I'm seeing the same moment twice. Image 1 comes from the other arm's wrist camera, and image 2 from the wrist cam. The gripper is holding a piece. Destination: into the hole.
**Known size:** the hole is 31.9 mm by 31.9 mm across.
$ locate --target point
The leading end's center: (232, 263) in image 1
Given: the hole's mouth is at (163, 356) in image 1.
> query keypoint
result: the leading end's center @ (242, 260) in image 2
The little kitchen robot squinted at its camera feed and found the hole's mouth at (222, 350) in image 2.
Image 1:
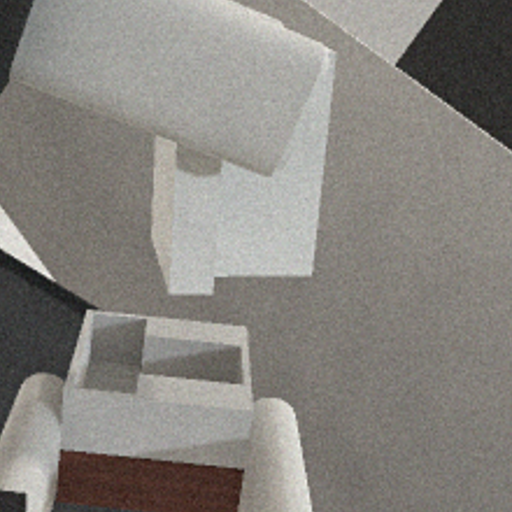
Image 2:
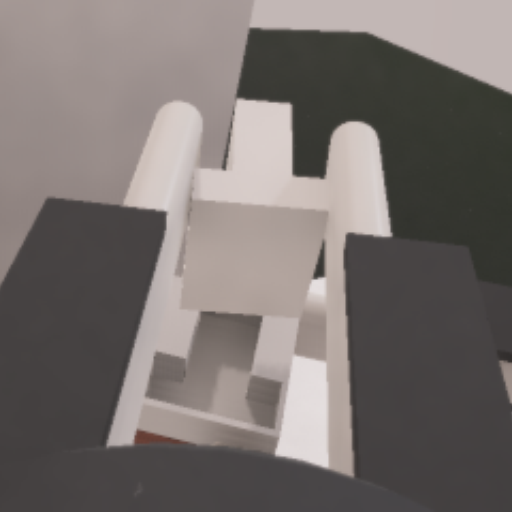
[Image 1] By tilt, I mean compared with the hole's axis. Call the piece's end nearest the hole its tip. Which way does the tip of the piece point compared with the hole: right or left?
Right

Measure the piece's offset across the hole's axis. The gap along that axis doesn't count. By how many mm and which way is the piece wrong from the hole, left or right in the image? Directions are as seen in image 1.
11.3 mm right

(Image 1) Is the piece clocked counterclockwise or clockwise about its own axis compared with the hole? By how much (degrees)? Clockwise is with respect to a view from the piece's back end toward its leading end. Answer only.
10° counterclockwise

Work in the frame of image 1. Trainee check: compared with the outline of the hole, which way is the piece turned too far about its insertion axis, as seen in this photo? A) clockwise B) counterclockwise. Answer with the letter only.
B
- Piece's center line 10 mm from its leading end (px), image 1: (235, 214)
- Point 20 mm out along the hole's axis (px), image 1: (172, 264)
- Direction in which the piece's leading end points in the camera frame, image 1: [-0.05, 0.93, 0.37]
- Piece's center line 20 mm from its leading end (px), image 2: (251, 210)
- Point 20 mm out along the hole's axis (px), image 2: (231, 303)
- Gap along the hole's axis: 21.5 mm
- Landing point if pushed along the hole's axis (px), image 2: (232, 311)
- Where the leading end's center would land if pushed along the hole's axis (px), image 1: (219, 362)

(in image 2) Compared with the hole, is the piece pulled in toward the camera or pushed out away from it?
Pushed out

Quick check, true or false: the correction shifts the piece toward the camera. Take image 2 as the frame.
True
